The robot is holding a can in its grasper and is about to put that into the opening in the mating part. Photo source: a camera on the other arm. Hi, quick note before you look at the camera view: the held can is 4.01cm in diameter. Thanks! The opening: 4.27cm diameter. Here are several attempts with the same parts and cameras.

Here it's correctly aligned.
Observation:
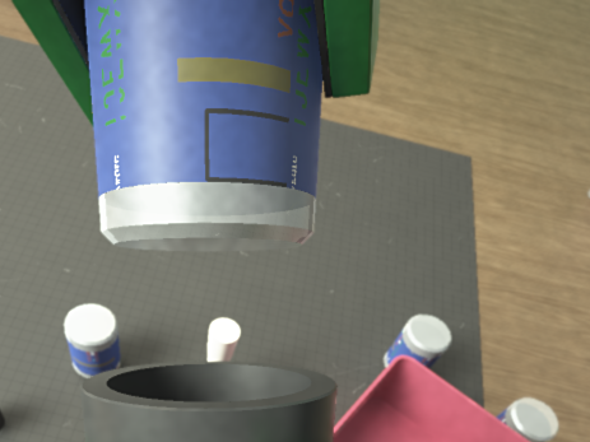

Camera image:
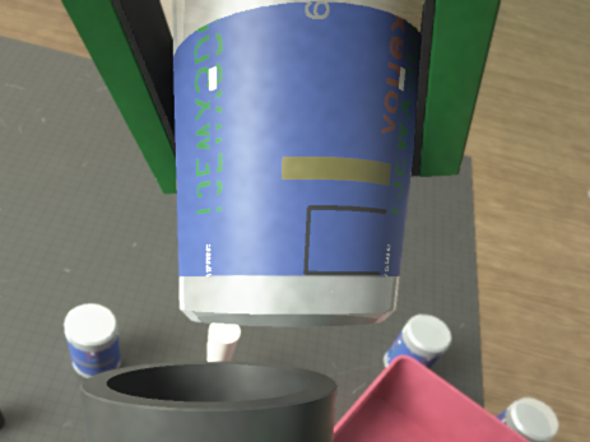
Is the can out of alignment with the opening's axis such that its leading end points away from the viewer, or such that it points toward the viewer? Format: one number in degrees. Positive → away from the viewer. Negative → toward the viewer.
0.0
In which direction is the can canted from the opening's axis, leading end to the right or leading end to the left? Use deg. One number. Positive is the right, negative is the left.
0.0
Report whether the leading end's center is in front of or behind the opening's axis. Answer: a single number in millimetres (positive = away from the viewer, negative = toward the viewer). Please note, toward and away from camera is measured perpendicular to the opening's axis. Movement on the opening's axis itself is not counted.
-5
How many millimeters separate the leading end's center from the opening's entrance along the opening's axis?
13 mm
